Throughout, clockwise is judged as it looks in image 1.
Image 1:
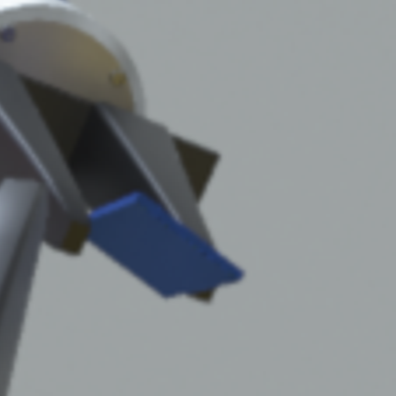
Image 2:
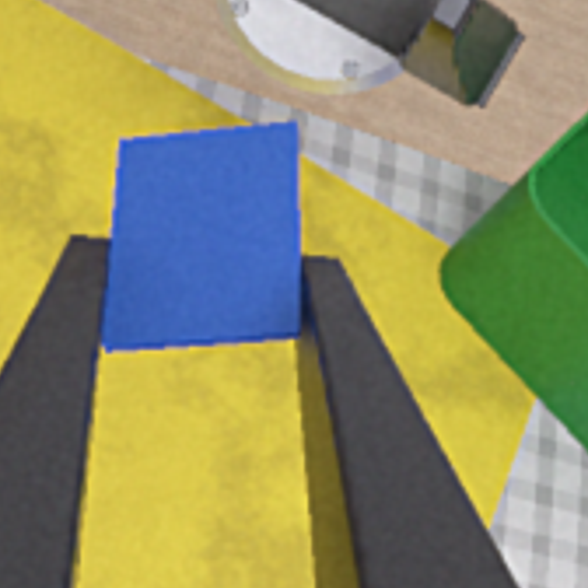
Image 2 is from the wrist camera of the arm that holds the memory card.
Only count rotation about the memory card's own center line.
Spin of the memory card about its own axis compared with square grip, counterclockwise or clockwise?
Clockwise
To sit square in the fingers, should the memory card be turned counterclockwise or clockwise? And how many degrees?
17° counterclockwise
